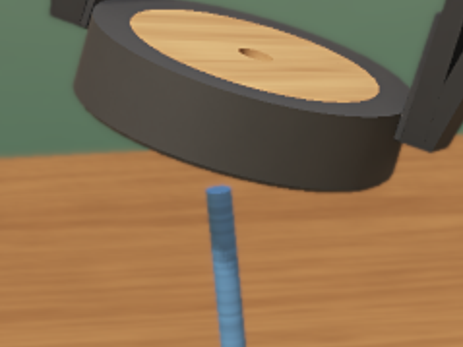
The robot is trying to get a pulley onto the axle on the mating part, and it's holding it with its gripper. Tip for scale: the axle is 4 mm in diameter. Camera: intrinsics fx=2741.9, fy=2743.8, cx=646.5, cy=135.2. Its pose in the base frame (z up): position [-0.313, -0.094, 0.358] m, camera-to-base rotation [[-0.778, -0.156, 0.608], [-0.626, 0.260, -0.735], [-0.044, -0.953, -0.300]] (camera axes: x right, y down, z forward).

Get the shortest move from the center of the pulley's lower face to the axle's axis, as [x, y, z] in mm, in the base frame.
[16.6, -10.4, 0.0]
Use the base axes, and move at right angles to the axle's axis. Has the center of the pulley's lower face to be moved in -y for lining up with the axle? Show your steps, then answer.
Move right ≈ -3.1 mm, along [-0.66, -0.75, 0.00]
Move away from the camera ≈ 19.3 mm, along [0.75, -0.66, 0.00]
y: -3.1 × -0.75 + 19.3 × -0.66 = -10.4 mm
=> Yes
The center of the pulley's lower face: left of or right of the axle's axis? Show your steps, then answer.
Bottom at [233, 130], axle at [218, 189]
Gap along the axis ≈ 15.2 mm
Pushed straight on, it lands at [242, 227]
Its miss has a component of 20.7 px right
Scale that way ≈ 6.6 px/mm
Offset = 20.7 / 6.6 = 3.1 mm
=> Right
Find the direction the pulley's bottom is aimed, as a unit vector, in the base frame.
[0.23, 0.26, -0.94]
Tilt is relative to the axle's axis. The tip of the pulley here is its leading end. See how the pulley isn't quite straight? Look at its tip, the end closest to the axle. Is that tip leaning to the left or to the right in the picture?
Left
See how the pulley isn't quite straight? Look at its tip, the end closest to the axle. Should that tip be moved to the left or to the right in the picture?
Right
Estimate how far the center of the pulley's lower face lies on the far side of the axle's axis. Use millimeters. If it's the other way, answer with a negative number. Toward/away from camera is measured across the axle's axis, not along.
-19.3
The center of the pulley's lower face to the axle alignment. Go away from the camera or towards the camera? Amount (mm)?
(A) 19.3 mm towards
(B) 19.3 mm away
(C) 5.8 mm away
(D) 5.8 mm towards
B
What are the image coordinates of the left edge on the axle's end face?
[205, 190]
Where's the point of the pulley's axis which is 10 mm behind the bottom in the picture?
[251, 68]
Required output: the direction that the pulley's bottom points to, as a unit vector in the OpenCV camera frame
[-0.30, 0.92, 0.23]
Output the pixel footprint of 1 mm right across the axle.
6.5
